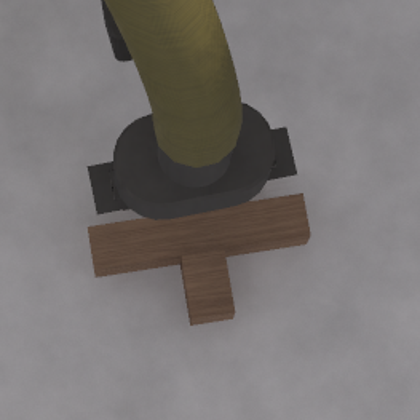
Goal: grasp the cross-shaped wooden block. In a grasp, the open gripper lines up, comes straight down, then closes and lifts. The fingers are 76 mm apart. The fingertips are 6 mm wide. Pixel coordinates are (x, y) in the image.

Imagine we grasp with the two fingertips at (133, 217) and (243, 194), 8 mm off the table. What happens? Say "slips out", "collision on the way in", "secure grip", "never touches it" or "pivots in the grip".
secure grip
